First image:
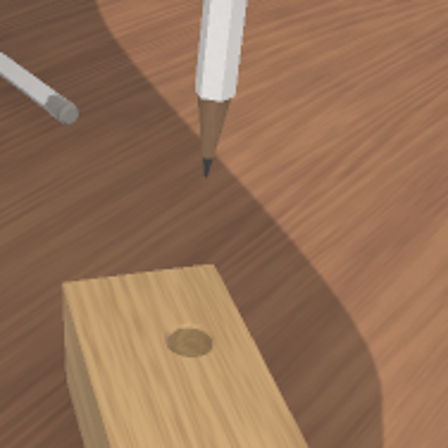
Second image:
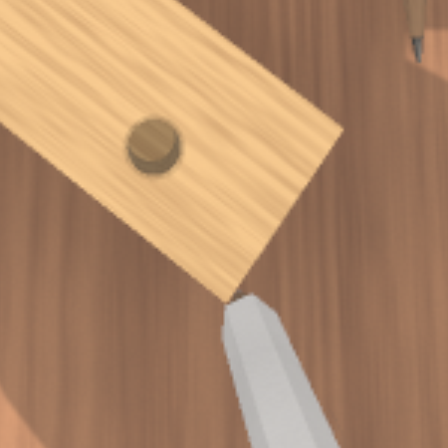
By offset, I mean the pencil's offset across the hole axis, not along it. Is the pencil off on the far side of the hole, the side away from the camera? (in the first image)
Yes
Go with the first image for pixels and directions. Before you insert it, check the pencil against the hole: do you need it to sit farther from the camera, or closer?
Closer
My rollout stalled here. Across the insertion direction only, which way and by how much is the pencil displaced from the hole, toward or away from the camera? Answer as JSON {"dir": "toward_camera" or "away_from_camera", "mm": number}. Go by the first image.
{"dir": "away_from_camera", "mm": 21.8}
